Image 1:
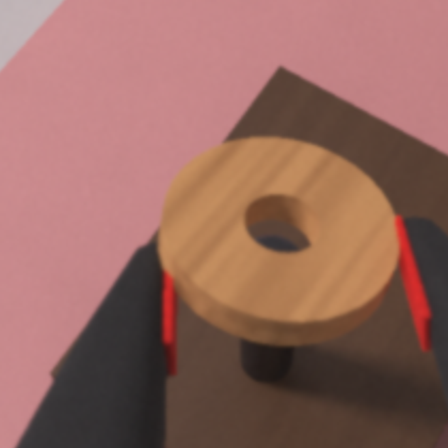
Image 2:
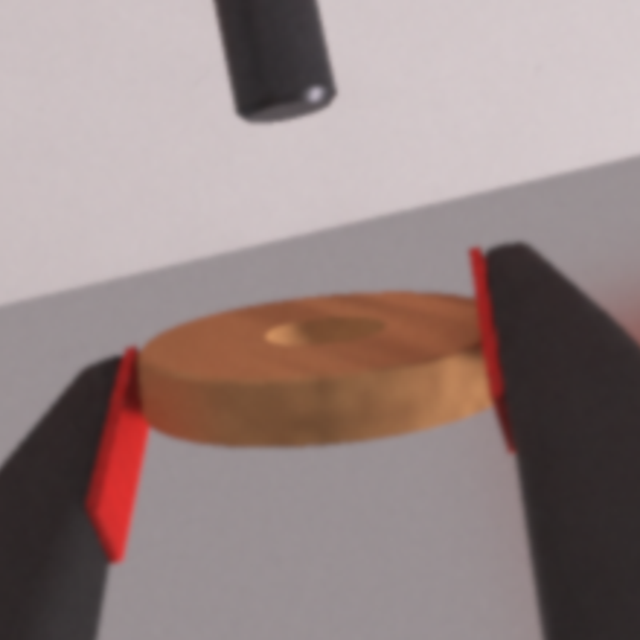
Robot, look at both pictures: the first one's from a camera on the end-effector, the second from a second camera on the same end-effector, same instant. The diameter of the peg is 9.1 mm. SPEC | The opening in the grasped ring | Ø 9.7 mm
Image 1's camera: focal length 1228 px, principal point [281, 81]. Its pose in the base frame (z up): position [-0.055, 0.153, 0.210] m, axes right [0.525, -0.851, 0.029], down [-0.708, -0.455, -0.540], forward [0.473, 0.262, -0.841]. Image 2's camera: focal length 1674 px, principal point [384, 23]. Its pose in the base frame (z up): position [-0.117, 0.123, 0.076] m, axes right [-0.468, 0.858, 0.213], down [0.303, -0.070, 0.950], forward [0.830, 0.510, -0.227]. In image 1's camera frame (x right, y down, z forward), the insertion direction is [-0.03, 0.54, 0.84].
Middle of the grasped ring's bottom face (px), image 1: [275, 248]
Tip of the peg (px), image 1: [271, 260]
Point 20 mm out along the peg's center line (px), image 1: [275, 196]
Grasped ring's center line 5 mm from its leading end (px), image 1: [282, 223]
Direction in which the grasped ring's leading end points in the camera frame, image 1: [-0.16, 0.73, 0.66]
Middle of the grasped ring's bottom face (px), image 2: [325, 330]
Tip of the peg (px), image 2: [288, 112]
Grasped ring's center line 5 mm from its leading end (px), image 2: [331, 392]
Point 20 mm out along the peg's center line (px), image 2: [336, 342]
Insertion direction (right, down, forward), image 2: [-0.21, -0.95, 0.23]
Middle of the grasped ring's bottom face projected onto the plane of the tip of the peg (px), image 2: [277, 98]
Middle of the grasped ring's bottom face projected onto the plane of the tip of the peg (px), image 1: [272, 307]
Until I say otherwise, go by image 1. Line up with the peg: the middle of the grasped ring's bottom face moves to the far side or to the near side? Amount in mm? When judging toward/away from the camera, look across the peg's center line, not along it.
7.1 mm to the far side
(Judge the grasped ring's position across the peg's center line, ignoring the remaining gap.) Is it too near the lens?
Yes
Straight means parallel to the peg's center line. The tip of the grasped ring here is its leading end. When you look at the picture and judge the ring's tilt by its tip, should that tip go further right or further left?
The tip should go further right.
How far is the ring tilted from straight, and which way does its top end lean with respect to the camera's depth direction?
15 degrees, top end away from the camera
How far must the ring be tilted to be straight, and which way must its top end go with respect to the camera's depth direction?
15 degrees, top end toward the camera
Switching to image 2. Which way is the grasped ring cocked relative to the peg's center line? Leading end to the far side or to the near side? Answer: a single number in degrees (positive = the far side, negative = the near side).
-16
